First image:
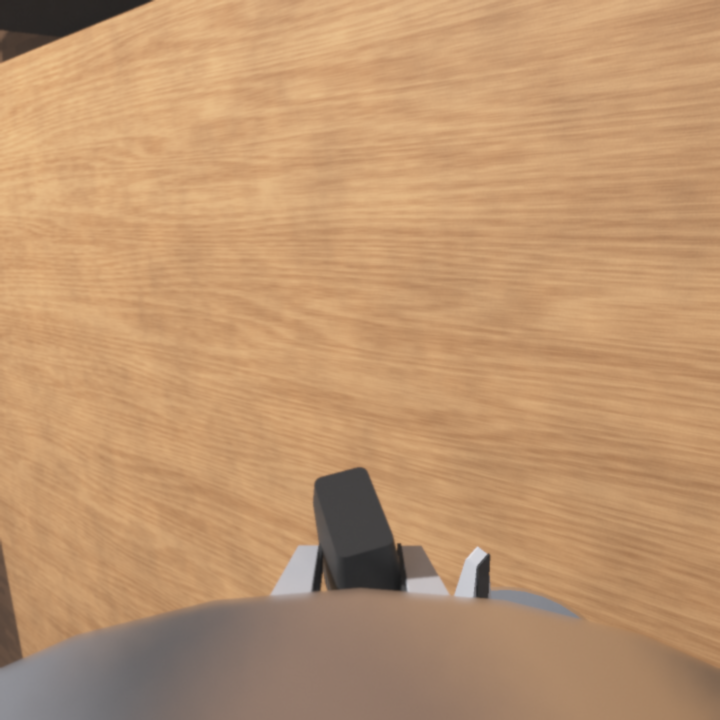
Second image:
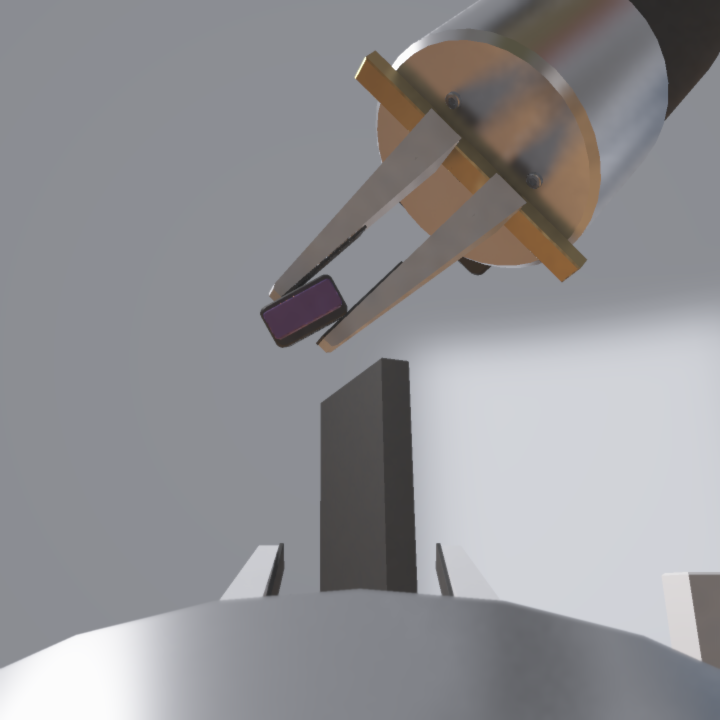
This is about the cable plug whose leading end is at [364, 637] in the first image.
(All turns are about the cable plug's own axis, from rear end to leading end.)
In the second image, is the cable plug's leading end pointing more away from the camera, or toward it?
Toward
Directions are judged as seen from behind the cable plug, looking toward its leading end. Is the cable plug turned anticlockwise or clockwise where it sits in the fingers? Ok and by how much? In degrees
16.6 degrees anticlockwise
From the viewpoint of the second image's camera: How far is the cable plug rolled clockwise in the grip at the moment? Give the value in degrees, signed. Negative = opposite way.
16.6
